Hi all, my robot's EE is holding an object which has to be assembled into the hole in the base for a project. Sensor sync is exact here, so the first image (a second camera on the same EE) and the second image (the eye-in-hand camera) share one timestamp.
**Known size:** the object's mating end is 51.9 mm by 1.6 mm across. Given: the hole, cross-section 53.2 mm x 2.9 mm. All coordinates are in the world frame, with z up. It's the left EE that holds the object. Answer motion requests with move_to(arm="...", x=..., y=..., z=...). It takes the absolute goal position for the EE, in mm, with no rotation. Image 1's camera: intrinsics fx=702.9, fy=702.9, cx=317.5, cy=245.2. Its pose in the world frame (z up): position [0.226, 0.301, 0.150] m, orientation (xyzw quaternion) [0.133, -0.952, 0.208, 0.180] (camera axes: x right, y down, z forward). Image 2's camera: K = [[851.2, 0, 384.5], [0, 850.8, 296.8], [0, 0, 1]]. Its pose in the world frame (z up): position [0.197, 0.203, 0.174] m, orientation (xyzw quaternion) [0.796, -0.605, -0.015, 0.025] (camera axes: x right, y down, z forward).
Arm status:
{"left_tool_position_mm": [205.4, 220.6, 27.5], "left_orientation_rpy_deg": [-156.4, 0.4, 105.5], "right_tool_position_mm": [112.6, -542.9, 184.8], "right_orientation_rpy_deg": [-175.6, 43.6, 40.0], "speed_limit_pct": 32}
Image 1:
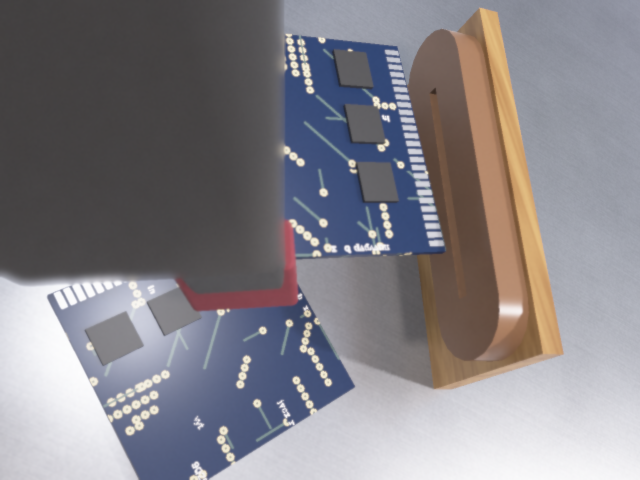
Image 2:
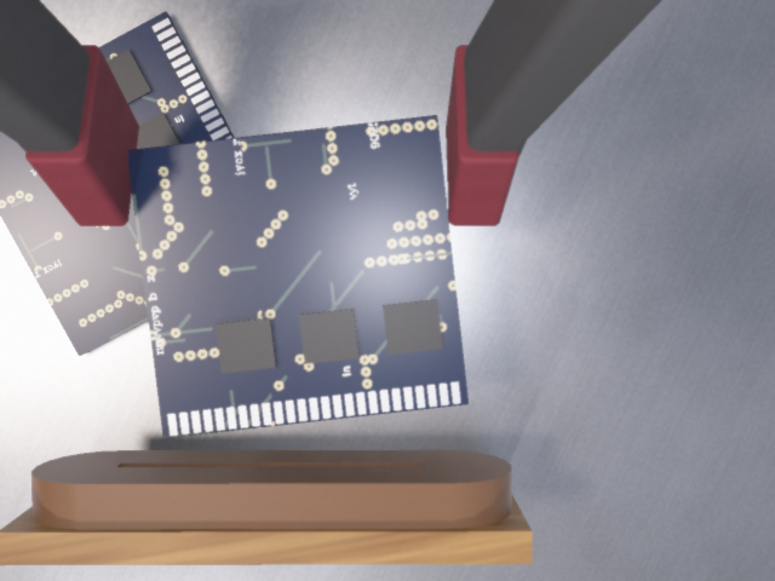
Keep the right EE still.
move_to(arm="right", x=112.6, y=-542.9, z=184.8)
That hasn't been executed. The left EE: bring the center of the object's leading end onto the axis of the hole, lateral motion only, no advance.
move_to(arm="left", x=203.3, y=228.3, z=24.0)
